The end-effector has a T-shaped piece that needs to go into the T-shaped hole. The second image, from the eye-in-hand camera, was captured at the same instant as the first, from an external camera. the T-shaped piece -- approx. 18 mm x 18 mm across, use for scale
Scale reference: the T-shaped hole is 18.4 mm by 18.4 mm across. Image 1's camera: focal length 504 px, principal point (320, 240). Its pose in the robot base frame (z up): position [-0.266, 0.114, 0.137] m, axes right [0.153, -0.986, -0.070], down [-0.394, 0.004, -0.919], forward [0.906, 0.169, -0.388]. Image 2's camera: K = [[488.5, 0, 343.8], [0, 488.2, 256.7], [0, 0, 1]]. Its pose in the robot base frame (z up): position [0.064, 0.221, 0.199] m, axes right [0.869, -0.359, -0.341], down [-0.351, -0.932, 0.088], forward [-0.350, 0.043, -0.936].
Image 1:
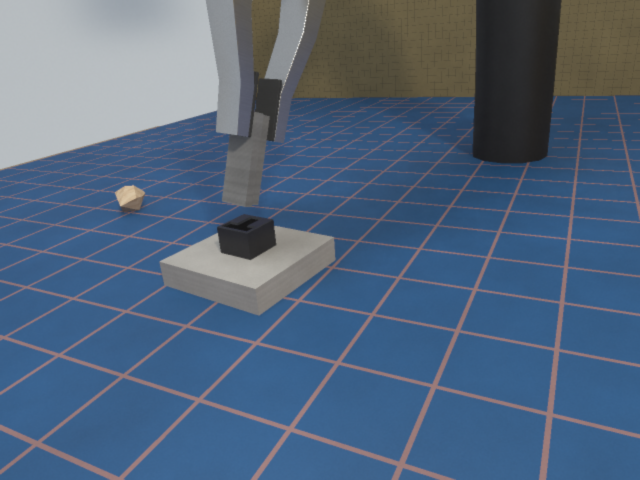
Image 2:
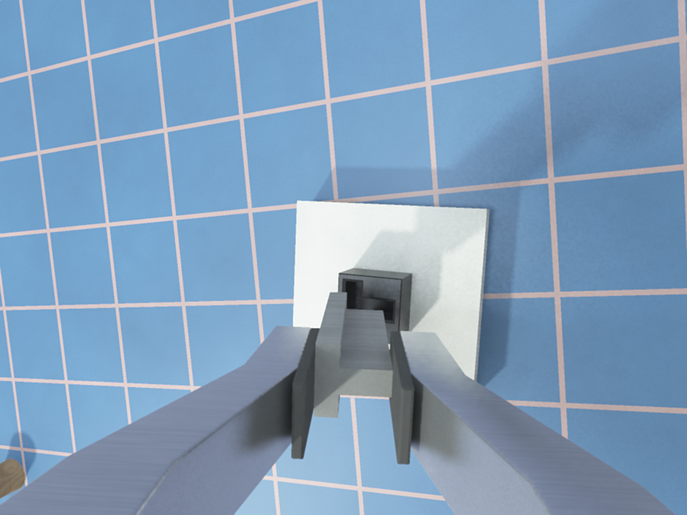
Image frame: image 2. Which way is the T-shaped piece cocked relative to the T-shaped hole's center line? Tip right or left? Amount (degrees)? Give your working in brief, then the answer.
Tip at (355, 319)
50 mm back along its center line: (353, 378)
If it were straight, that would be at (289, 361)
The difference has a component of 59.9 px right
At about 3.89 px/mm, that's 59.9 / 3.89 = 15.4 mm
Its rear end leans asin(15.4 / 50) = 18° that way, so its tip points left
Answer: Left, 18°

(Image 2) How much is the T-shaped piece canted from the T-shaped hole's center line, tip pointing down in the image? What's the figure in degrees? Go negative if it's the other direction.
-4

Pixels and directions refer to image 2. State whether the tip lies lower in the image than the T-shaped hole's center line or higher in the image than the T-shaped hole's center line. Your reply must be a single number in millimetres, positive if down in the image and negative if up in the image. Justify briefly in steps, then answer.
Tip at (355, 319), T-shaped hole at (367, 308)
Gap along the axis ≈ 12.1 mm
Pushed straight in, it lands at (366, 312)
Its miss has a component of 3.4 px down in the image
Scale that way ≈ 2.73 px/mm
Offset = 3.4 / 2.73 = 1.2 mm
Answer: 1.2
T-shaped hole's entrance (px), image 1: (245, 222)
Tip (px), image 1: (243, 204)
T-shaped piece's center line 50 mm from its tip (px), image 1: (254, 117)
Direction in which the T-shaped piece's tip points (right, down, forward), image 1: [-0.15, 0.98, 0.16]
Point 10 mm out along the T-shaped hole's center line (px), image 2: (359, 314)
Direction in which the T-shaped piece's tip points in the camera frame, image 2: [0.03, -0.16, 0.99]
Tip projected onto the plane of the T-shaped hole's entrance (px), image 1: (246, 223)

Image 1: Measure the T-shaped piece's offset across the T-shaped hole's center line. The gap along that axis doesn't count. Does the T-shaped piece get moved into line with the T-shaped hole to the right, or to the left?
left

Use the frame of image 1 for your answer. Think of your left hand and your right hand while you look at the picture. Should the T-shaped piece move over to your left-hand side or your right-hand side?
It should move over to the left-hand side.

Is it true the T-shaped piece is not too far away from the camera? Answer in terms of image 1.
Yes

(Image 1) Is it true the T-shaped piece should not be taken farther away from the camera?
No
